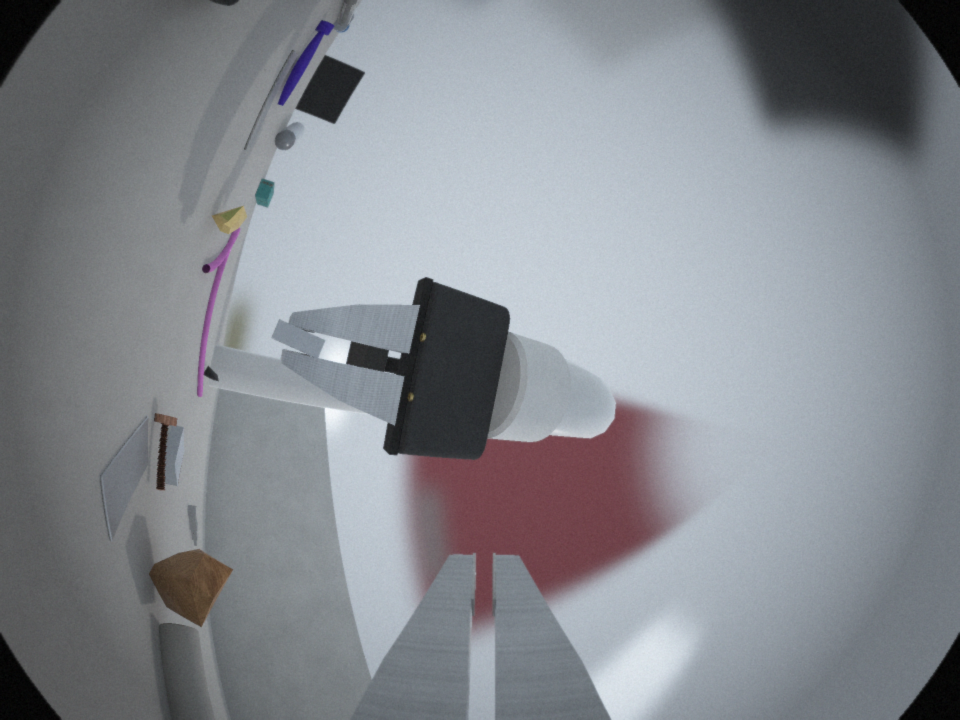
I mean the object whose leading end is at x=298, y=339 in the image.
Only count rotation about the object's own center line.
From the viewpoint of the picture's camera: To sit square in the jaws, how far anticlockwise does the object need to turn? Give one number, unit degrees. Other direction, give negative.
11
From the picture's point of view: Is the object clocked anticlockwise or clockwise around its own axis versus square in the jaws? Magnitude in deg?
Clockwise, 11°
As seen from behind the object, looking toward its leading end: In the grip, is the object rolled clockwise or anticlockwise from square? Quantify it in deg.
Anticlockwise, 11°
